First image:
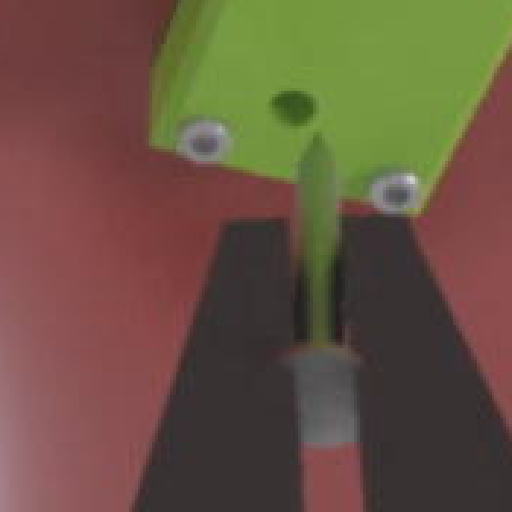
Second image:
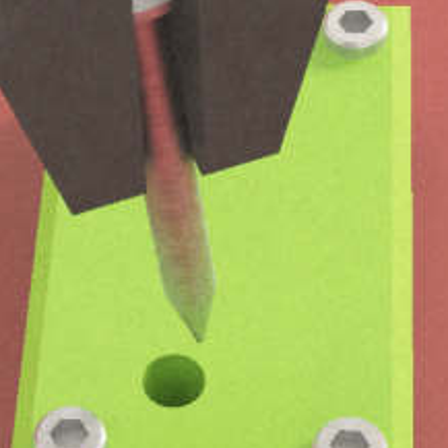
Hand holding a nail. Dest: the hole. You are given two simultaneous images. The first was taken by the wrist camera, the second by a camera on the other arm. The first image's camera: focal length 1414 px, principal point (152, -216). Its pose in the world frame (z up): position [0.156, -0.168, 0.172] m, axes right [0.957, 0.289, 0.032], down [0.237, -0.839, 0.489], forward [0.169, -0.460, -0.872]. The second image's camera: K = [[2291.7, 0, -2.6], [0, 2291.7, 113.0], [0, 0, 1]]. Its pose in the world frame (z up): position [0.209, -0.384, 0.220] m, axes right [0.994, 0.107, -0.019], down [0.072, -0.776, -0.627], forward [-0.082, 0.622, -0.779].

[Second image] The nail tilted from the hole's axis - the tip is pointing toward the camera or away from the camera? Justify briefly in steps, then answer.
Tip at (200, 339)
30 mm back along its center line: (151, 88)
If it were straight, that would be at (187, 126)
The difference has a component of 44.2 px away from the camera
At about 9.83 px/mm, that's 44.2 / 9.83 = 4.5 mm
Its back end leans asin(4.5 / 30) = 9° that way, so its tip points toward the camera
Answer: Toward
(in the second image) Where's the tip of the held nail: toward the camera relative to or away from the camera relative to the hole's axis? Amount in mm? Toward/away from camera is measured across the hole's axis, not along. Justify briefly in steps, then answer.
The second image: tip at (200, 339), hole at (173, 380)
The first image: tip at (318, 134), hole at (292, 108)
Let g be the gap along the axis, d the offset away from the second image's camera, and s the offset to the right in the second image
s ≈ 2.6 mm
In the second image it looks 3.4 mm out along the axis: 0.54 g + 0.84 d - 0.01 s = 3.4
In the first image it looks 3.0 mm out along the axis: 0.65 g - 0.73 d + 0.21 s = 3.0
Solving: g = 4.9 mm, d = 1.0 mm
Answer: Away, 1.0 mm
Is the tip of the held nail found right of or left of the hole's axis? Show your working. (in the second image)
Tip at (200, 339), hole at (173, 380)
Gap along the axis ≈ 4.9 mm
Pushed straight in, it lands at (202, 369)
Its miss has a component of 29.1 px right
Scale that way ≈ 11.2 px/mm
Offset = 29.1 / 11.2 = 2.6 mm
Answer: Right
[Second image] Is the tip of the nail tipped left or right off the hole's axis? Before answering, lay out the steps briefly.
Tip at (200, 339)
30 mm back along its center line: (151, 88)
If it were straight, that would be at (187, 126)
The difference has a component of 34.2 px left
At about 12.75 px/mm, that's 34.2 / 12.75 = 2.7 mm
Its back end leans asin(2.7 / 30) = 5° that way, so its tip points right
Answer: Right
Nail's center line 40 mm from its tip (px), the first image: (320, 382)
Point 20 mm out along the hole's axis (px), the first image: (300, 235)
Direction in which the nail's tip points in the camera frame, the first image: [0.11, -0.32, 0.94]
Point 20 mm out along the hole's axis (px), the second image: (163, 249)
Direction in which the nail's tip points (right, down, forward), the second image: [0.19, 0.73, 0.66]
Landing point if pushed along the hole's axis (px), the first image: (315, 106)
